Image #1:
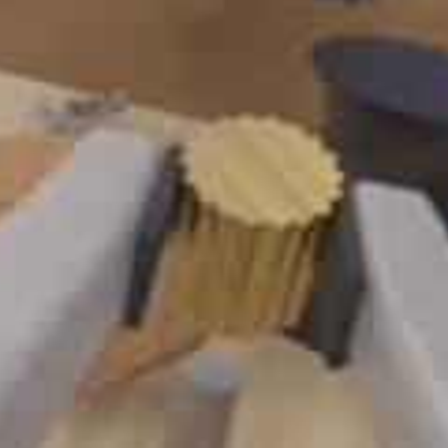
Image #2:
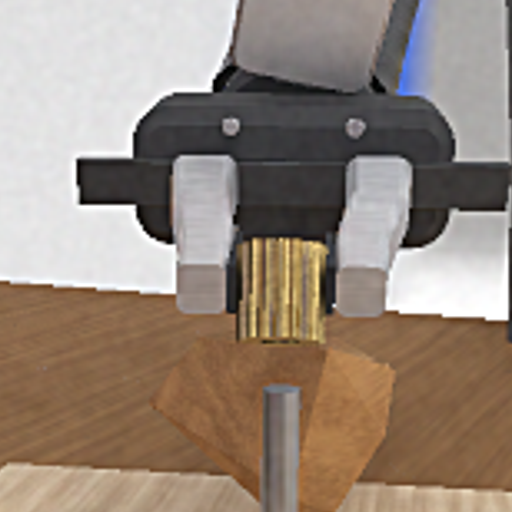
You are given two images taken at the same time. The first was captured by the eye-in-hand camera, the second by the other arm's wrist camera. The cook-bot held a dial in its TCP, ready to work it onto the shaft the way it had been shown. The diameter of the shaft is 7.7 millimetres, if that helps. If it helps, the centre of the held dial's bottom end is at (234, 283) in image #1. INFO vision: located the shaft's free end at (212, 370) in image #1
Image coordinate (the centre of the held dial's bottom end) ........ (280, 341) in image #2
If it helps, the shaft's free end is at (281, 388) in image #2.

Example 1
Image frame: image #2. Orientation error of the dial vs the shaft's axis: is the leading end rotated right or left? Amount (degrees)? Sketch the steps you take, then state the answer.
Leading end at (280, 341)
10 mm back along its center line: (281, 291)
If it were straight, that would be at (281, 291)
The difference has a component of 0.0 px right
At about 5.1 px/mm, that's 0.0 / 5.1 = 0.0 mm
Its tail end leans asin(0.0 / 10) = 0° that way
Answer: 0°
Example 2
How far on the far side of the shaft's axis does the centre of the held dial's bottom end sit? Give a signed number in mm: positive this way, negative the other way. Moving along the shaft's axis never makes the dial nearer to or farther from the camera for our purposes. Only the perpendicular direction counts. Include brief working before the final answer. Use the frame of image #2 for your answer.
Image #2: leading end at (280, 341), shaft at (281, 388)
Image #1: leading end at (234, 283), shaft at (212, 370)
Let g be the gap along the axis, d the offset away from image #2's camera, and s the offset to the right in image #2
s ≈ -0.5 mm
In image #2 it looks 9.3 mm out along the axis: 0.98 g + 0.22 d = 9.3
In image #1 it looks 10.6 mm out along the axis: 0.82 g - 0.57 d - 0.03 s = 10.6
Solving: g = 10.3 mm, d = -3.7 mm
Answer: -3.7
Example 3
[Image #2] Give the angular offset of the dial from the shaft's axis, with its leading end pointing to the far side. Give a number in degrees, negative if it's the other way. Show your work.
If it were straight, the dial would be seen about 80° from end-on
It's seen about 96° from end-on
Its tail end leans 96 - 80 = 16° to the far side, so its leading end points to the near side
Answer: -16
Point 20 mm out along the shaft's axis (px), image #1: (244, 226)
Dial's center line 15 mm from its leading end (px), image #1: (256, 192)
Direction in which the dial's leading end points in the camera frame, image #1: [-0.15, 0.71, 0.69]
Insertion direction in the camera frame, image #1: [-0.18, 0.87, 0.45]
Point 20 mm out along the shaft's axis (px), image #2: (284, 290)
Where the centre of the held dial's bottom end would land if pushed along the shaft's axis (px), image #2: (279, 392)
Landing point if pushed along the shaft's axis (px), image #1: (218, 354)
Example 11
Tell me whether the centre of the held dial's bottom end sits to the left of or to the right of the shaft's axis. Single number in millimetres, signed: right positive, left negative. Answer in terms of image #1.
0.3
